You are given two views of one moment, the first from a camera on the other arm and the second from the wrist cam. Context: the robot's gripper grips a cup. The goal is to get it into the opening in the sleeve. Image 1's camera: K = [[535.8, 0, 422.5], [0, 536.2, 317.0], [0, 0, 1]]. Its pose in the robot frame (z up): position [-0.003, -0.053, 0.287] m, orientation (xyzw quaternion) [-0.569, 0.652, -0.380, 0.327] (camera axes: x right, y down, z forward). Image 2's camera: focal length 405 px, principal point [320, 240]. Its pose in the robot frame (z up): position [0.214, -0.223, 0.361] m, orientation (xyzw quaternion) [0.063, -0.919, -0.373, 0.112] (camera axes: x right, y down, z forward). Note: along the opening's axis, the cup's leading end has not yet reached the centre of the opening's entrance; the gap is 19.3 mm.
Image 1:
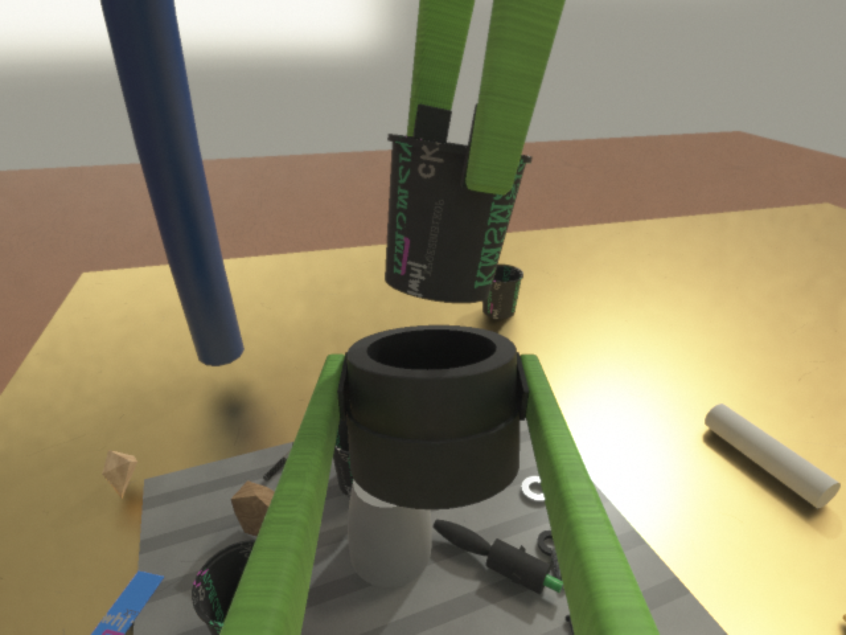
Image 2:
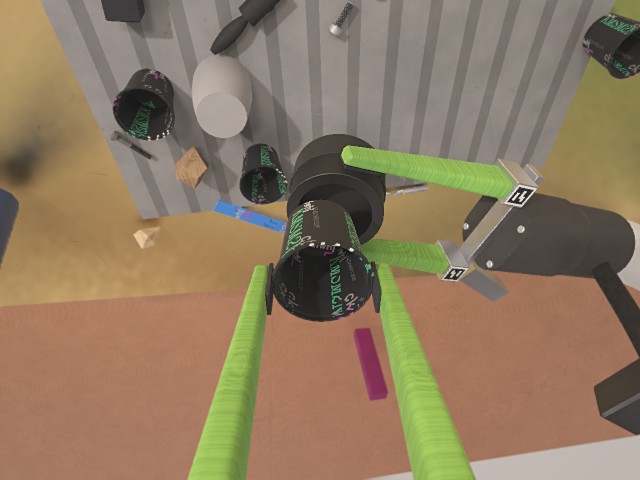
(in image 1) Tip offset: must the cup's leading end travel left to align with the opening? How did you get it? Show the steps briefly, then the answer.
Leading end at [436, 285], opening at [431, 347]
Gap along the axis ≈ 19.3 mm
Pushed straight in, it lands at [438, 340]
Its miss has a component of 7.0 px right
Scale that way ≈ 2.91 px/mm
Offset = 7.0 / 2.91 = 2.4 mm
=> Yes
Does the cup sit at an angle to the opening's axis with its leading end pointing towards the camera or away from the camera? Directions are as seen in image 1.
Away
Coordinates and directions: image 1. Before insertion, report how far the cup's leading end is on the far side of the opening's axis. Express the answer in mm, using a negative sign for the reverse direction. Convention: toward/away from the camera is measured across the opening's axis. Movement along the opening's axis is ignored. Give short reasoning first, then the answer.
Image 1: leading end at [436, 285], opening at [431, 347]
Image 2: leading end at [319, 229], opening at [334, 215]
Let g be the gap along the axis, d the offset away from image 1's camera, and s the offset to the right in image 1
s ≈ 2.4 mm
In image 1 it looks 20.9 mm out along the axis: 0.95 g + 0.31 d = 20.9
In image 2 it looks -7.0 mm across the axis (right is positive): -0.96 d + 0.28 s = -7.0
Solving: g = 19.4 mm, d = 8.0 mm
=> 8.0
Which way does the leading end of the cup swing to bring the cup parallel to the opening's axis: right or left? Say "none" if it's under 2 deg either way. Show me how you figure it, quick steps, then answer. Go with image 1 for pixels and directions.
Leading end at [436, 285]
30 mm back along its center line: [451, 197]
If it were straight, that would be at [434, 195]
The difference has a component of 16.8 px right
At about 3.08 px/mm, that's 16.8 / 3.08 = 5.5 mm
Its back end leans asin(5.5 / 30) = 11° that way, so its leading end points left
=> Right
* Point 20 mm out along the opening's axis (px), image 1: [429, 289]
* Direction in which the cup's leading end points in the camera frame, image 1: [-0.15, 0.93, 0.33]
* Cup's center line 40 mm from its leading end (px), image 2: [322, 275]
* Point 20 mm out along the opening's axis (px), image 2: [331, 237]
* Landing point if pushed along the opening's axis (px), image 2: [323, 207]
